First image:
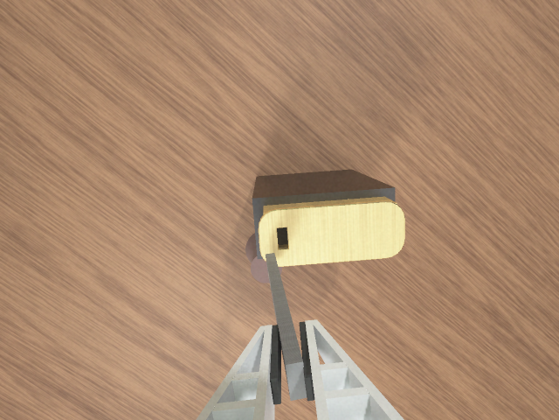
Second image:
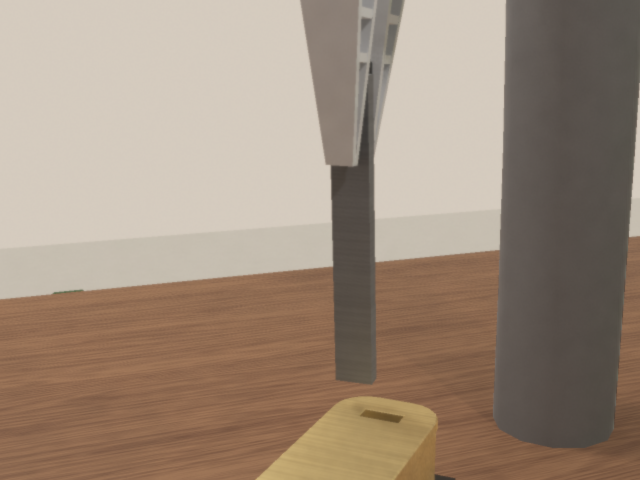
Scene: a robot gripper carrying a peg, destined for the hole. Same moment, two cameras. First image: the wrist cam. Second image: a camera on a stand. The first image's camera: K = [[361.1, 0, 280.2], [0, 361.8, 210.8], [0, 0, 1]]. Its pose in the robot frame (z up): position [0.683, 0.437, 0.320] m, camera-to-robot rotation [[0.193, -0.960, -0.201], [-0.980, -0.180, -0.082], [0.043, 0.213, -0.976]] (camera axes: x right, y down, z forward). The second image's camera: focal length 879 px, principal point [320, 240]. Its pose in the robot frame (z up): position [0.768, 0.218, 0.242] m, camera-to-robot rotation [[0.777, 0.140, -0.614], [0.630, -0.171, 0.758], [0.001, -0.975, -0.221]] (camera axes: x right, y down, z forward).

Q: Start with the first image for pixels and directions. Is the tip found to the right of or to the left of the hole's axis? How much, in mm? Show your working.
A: Tip at [271, 263], hole at [282, 238]
Gap along the axis ≈ 7.0 mm
Pushed straight in, it lands at [271, 259]
Its miss has a component of 13.7 px to the left
Scale that way ≈ 1.85 px/mm
Offset = 13.7 / 1.85 = 7.4 mm
=> 7.4 mm left
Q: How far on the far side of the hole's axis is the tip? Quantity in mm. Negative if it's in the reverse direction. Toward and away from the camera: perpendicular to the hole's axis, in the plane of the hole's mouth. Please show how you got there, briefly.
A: The first image: tip at [271, 263], hole at [282, 238]
The second image: tip at [356, 379], hole at [381, 415]
Let g be the gap along the axis, d the offset away from the first image's camera, and s the offset to the right in the first image
s ≈ -7.4 mm
In the first image it looks 11.8 mm out along the axis: 0.29 g + 0.95 d + 0.06 s = 11.8
In the second image it looks 10.6 mm out along the axis: 0.91 g + 0.13 d - 0.39 s = 10.6
Solving: g = 6.9 mm, d = 10.8 mm
=> 10.8
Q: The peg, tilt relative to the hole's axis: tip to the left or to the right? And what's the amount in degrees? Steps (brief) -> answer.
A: Tip at [271, 263]
50 mm back along its center line: [281, 309]
If it were straight, that would be at [273, 309]
The difference has a component of 7.6 px to the right
At about 2.57 px/mm, that's 7.6 / 2.57 = 3.0 mm
Its back end leans asin(3.0 / 50) = 3° that way, so its tip points to the left
=> 3° left
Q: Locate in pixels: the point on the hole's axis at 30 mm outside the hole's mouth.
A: [285, 257]
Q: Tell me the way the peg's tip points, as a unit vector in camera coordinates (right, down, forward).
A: [-0.10, -0.21, 0.97]
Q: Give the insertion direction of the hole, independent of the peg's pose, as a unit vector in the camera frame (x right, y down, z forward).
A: [-0.04, -0.21, 0.98]
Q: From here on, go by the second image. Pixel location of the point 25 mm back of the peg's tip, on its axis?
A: [354, 302]
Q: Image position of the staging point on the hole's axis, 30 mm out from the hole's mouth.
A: [383, 318]
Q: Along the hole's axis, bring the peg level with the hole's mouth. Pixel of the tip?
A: [355, 400]
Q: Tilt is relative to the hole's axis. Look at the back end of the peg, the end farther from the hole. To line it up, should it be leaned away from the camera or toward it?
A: Away
